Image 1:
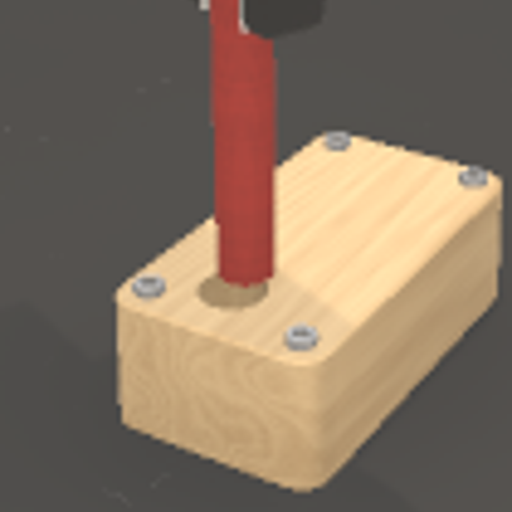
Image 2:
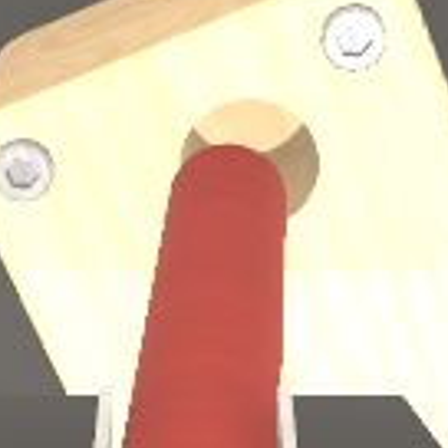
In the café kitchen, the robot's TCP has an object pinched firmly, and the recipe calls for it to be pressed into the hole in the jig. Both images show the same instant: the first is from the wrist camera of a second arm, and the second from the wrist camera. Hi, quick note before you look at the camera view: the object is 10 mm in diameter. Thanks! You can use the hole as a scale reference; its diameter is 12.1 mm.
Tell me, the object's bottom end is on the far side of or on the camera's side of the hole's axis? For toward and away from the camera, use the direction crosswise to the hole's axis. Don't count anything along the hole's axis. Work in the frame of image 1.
camera's side
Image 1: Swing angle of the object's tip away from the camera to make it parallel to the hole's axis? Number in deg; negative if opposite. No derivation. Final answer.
-2.4
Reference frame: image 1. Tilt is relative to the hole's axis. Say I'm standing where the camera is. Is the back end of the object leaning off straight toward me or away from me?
Toward
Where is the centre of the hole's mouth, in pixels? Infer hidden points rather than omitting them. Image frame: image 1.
[233, 289]
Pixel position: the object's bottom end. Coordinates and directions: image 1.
[246, 269]
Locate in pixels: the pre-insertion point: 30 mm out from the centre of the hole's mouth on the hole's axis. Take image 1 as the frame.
[230, 130]
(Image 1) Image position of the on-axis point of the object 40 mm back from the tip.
[242, 56]
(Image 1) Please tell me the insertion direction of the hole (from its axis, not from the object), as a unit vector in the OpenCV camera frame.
[-0.01, 0.94, 0.34]
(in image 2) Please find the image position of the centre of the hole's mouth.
[248, 165]
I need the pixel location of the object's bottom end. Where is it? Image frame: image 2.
[227, 200]
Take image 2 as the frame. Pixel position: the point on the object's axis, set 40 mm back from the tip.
[206, 395]
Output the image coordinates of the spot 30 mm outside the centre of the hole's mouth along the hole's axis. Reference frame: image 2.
[252, 303]
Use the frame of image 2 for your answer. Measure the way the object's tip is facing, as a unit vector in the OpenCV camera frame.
[0.13, -0.42, 0.90]
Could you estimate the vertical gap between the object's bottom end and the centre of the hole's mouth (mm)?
4 mm
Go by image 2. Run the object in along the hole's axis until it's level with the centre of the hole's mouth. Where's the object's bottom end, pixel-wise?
[227, 182]
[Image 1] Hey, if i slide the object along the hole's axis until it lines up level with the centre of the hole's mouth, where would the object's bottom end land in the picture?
[246, 291]
